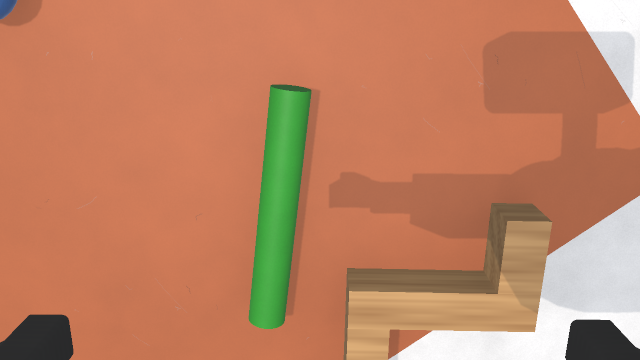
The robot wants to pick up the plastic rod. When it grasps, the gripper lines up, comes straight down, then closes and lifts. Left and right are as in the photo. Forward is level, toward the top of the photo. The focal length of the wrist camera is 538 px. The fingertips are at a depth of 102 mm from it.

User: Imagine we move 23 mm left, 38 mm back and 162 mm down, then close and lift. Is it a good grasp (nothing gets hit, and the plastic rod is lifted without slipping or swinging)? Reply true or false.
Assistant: false

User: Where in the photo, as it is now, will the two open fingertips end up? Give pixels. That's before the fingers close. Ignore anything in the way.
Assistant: (181, 215) and (369, 217)
